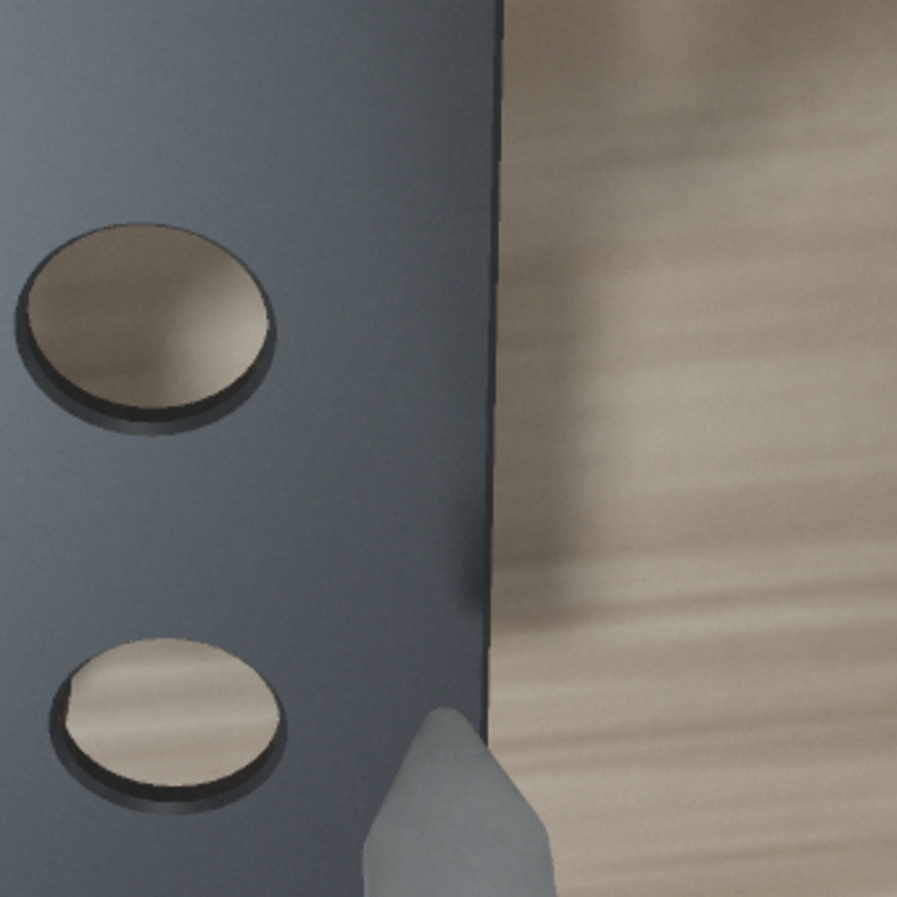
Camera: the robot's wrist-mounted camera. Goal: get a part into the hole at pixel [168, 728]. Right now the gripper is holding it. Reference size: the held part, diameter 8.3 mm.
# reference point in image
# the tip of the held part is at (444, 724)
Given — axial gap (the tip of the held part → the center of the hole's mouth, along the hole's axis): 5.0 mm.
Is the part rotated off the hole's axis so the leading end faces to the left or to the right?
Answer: Left
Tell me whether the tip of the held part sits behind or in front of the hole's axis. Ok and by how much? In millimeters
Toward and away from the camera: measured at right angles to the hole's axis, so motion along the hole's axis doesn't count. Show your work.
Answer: Leading end at (444, 724), hole at (168, 728)
Gap along the axis ≈ 5.0 mm
Pushed straight in, it lands at (441, 646)
Its miss has a component of 90.8 px toward the viewer
Scale that way ≈ 15.27 px/mm
Offset = 90.8 / 15.27 = 5.9 mm
Answer: In front, 5.9 mm
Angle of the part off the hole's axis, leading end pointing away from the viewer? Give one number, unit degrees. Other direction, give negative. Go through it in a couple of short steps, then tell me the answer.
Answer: If it were straight, the part would be seen about 46° from end-on
It's seen about 46° from end-on
Its rear end leans 46 - 46 = 0°
Answer: 0
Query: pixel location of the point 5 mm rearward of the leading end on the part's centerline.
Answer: (452, 809)
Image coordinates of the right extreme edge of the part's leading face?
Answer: (466, 724)
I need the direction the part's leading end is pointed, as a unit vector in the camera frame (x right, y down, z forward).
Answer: [-0.05, -0.45, 0.89]
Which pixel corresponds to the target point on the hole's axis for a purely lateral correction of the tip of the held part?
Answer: (160, 808)
